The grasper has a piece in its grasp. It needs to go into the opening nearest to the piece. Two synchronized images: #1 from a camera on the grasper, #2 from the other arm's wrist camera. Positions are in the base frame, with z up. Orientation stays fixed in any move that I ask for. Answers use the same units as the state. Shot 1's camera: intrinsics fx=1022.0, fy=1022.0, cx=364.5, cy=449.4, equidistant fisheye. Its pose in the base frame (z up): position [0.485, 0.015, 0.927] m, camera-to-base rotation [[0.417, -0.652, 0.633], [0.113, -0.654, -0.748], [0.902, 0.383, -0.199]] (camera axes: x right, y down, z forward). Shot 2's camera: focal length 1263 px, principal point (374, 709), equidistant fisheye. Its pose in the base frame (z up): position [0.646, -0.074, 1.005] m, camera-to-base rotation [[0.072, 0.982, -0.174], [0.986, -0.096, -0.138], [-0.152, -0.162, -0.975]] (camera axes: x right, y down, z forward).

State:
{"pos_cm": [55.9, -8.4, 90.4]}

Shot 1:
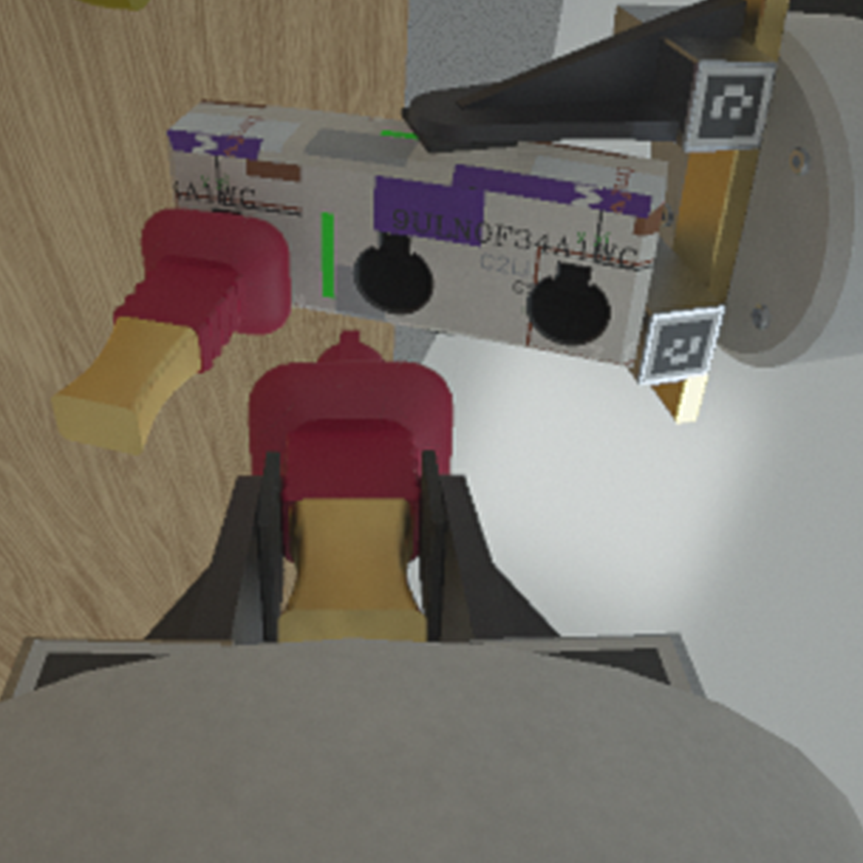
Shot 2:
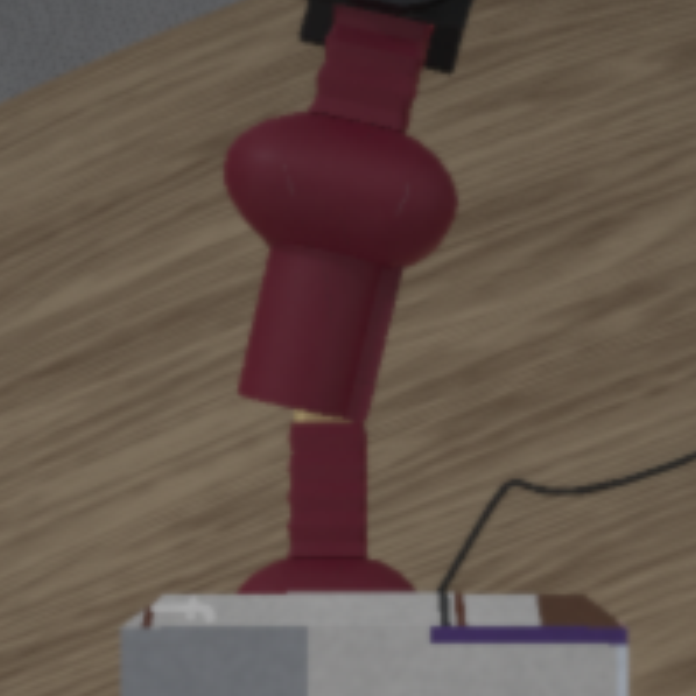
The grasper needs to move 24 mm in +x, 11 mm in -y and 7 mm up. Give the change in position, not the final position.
[2.4, -1.1, 0.7]
